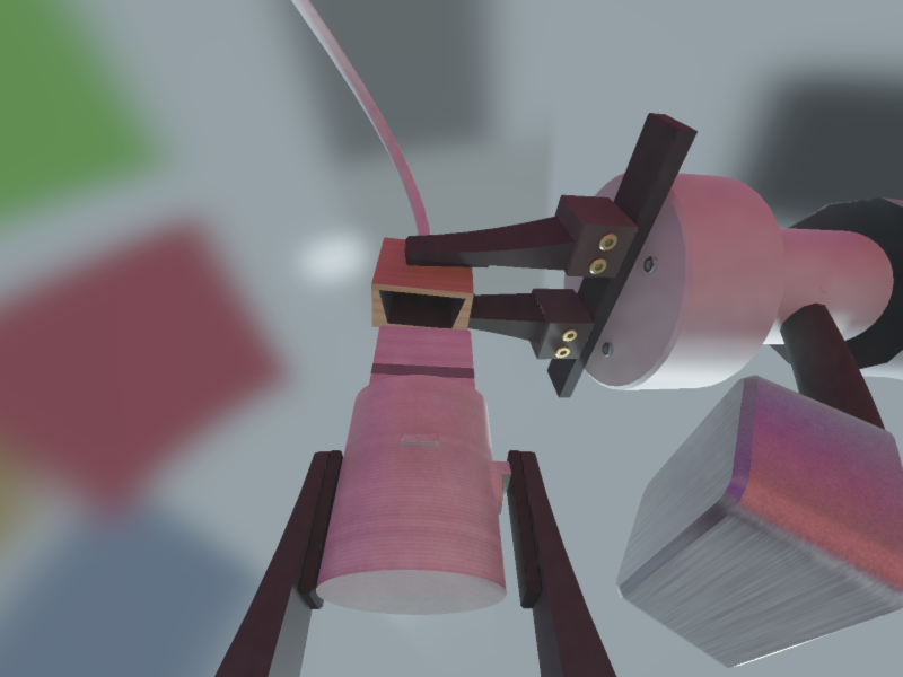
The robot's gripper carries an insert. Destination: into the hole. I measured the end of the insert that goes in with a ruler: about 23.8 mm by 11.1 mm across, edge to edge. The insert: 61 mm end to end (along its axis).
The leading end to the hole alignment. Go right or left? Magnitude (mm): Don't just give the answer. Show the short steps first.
Leading end at (424, 342), hole at (421, 310)
Gap along the axis ≈ 12.5 mm
Pushed straight in, it lands at (427, 313)
Its miss has a component of 6.2 px right
Scale that way ≈ 3.42 px/mm
Offset = 6.2 / 3.42 = 1.8 mm
Answer: Left, 1.8 mm
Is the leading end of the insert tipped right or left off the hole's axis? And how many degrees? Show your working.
Leading end at (424, 342)
50 mm back along its center line: (415, 526)
If it were straight, that would be at (409, 526)
The difference has a component of 6.4 px right
At about 5.54 px/mm, that's 6.4 / 5.54 = 1.2 mm
Its rear end leans asin(1.2 / 50) = 1° that way, so its leading end points left
Answer: Left, 1°
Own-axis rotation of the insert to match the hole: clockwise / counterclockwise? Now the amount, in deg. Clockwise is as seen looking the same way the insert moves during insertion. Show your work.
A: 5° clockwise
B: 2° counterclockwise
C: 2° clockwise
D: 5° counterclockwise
Across its leading end, its midline runs from (384, 340) to (464, 344)
Matched to the hole, that would run from (384, 339) to (464, 345)
So it's rolled about 2° counterclockwise
Answer: C
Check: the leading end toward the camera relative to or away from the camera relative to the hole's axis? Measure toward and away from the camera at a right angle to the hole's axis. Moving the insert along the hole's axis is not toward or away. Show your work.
Leading end at (424, 342), hole at (421, 310)
Gap along the axis ≈ 12.5 mm
Pushed straight in, it lands at (427, 313)
Its miss has a component of 2.5 px away from the camera
Scale that way ≈ 2.71 px/mm
Offset = 2.5 / 2.71 = 0.9 mm
Answer: Away
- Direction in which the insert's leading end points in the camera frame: [-0.01, -0.67, 0.74]
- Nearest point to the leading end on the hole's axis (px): (418, 339)
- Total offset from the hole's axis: 2.0 mm
